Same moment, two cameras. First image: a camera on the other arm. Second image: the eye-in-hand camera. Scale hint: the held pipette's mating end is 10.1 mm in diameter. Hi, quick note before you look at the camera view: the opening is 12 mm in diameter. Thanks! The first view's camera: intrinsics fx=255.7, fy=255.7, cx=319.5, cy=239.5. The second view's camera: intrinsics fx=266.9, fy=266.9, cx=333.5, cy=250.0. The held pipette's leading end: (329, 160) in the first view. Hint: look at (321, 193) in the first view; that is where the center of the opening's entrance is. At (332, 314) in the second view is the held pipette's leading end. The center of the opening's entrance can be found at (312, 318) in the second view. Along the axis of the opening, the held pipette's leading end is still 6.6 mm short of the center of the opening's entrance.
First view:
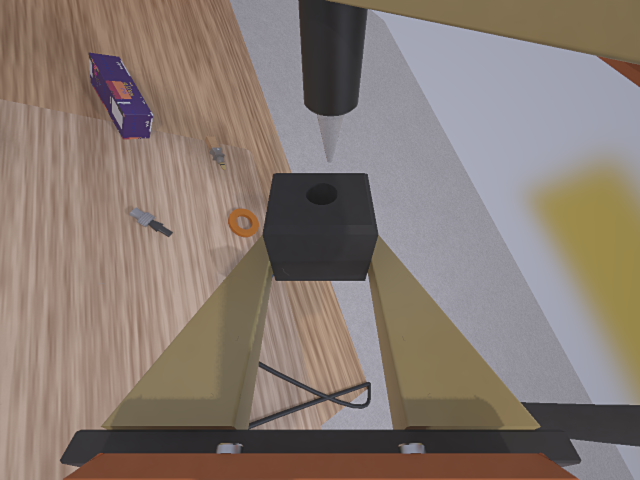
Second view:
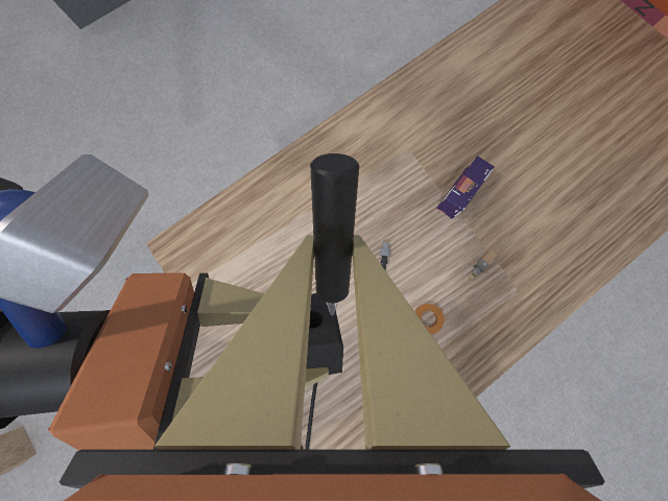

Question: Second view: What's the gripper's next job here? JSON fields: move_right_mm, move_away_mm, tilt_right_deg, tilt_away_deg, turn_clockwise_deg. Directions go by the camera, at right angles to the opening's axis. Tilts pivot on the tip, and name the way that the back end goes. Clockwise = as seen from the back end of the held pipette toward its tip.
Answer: {"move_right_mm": -11.0, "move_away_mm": 1.9, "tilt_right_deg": -1, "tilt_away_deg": -1, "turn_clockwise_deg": 0}
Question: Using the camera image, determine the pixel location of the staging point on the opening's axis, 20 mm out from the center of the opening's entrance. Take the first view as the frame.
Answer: (322, 144)
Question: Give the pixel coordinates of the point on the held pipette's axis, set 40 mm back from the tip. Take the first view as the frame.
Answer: (332, 23)
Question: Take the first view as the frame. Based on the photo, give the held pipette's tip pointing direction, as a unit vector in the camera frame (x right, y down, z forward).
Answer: [0.01, 0.62, 0.78]
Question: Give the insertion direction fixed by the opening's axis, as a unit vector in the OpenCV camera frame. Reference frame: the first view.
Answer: [0.00, 0.61, 0.79]
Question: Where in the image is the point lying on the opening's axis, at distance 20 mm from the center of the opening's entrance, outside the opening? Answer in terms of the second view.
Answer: (311, 297)
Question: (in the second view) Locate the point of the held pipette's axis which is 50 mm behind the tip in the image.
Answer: (333, 246)
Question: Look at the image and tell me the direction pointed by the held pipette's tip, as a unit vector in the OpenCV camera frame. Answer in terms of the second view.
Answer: [-0.02, 0.74, 0.67]
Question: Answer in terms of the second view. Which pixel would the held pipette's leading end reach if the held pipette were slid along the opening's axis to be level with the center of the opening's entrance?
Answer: (332, 320)
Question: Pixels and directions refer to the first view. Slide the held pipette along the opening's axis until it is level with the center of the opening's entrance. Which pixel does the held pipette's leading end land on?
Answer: (329, 175)
